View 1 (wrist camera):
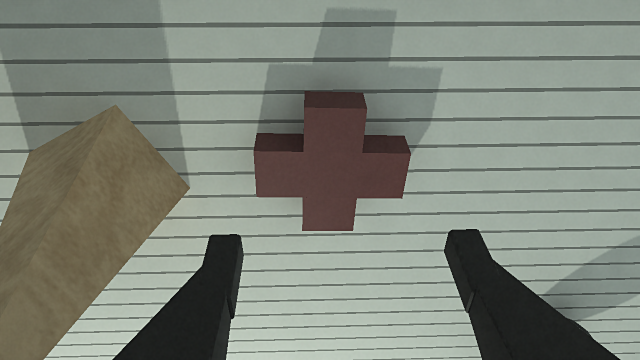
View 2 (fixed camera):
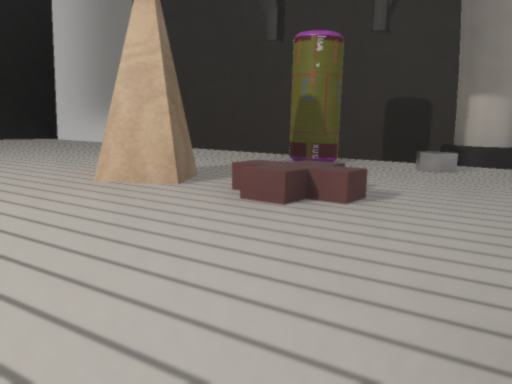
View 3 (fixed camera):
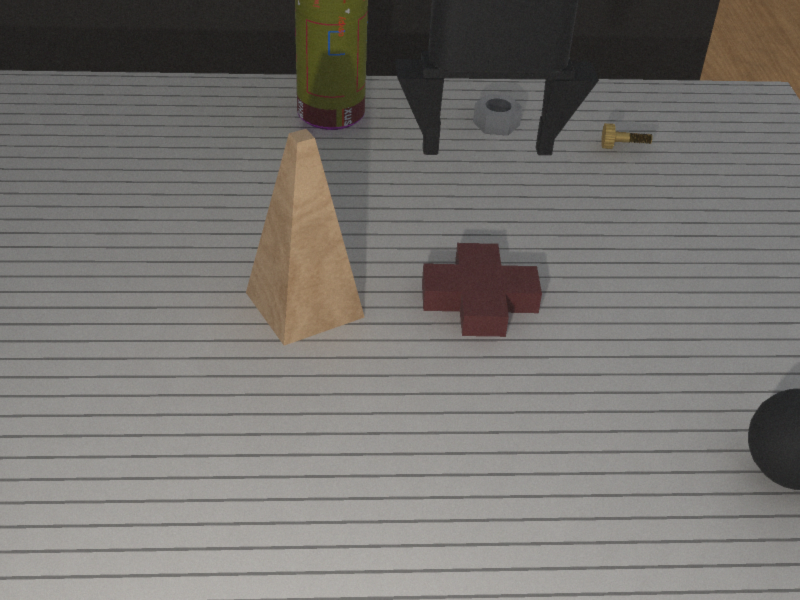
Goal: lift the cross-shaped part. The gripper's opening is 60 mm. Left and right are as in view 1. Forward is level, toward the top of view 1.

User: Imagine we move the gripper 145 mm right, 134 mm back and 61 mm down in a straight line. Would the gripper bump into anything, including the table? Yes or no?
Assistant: No
